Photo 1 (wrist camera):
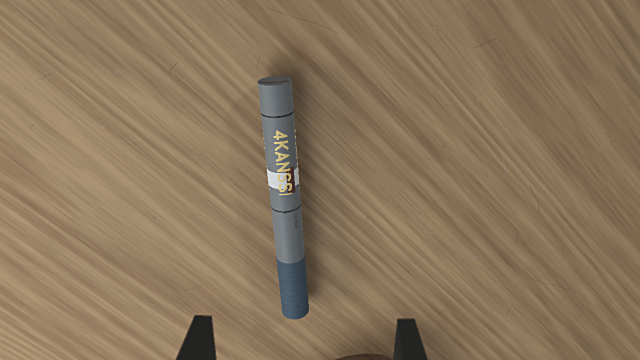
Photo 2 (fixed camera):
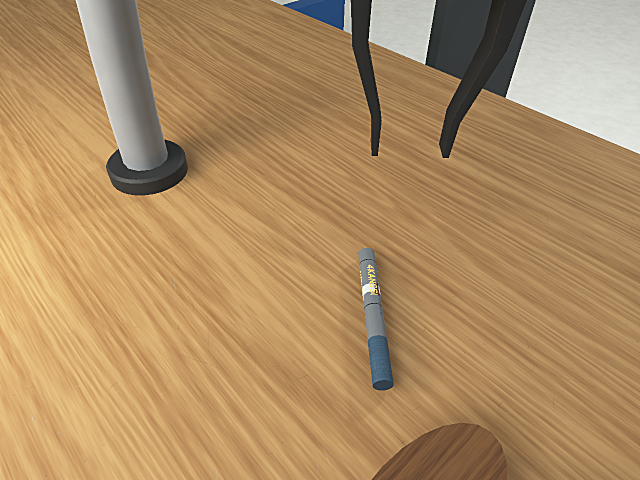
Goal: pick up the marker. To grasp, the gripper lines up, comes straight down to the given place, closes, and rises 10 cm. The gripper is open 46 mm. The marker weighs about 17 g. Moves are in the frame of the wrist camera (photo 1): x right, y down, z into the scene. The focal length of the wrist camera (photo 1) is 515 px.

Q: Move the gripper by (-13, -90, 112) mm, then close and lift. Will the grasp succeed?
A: Yes.

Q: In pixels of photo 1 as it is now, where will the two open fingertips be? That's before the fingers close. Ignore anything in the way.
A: (236, 78) and (333, 80)

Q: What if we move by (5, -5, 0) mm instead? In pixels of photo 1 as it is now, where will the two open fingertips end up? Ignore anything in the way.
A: (234, 322) and (413, 325)
